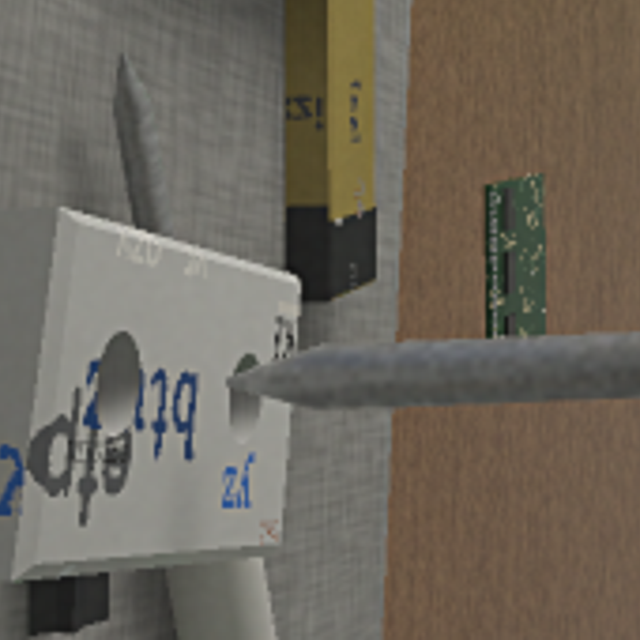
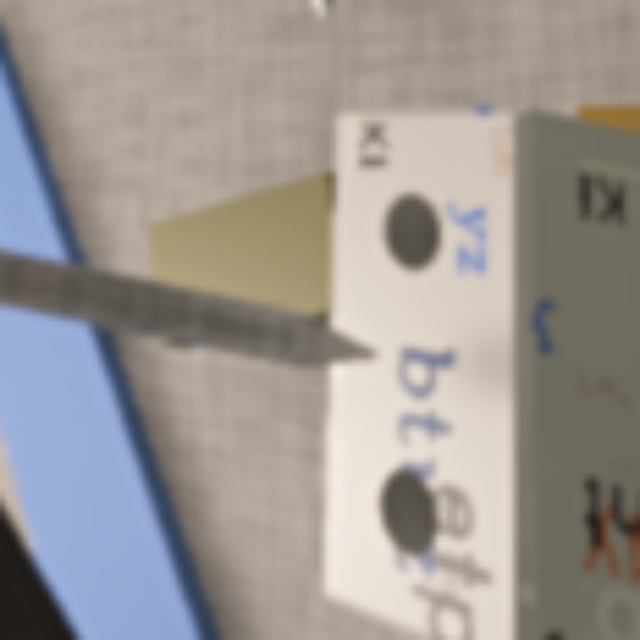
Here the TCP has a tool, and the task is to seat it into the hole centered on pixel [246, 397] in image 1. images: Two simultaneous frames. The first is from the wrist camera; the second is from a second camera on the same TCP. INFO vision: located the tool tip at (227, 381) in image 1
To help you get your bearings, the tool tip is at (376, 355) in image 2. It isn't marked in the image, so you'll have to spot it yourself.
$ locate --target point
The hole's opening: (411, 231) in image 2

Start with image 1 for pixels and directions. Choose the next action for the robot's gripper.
Move the tool 1 mm toward the bottom of the picture and 11 mm away from the viewer. Then guide it straight in.
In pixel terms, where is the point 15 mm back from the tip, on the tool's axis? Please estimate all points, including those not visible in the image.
(426, 373)
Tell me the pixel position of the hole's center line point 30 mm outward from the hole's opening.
(618, 382)
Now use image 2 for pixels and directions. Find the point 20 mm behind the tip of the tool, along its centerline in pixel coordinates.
(163, 311)
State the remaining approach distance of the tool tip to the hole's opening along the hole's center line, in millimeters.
3 mm
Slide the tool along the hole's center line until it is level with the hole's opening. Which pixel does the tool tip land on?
(405, 361)
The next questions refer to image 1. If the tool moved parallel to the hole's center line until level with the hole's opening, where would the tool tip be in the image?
(190, 383)
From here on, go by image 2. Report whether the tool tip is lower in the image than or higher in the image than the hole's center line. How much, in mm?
lower, 11 mm
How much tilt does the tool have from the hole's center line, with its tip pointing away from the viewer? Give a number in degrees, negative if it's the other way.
0
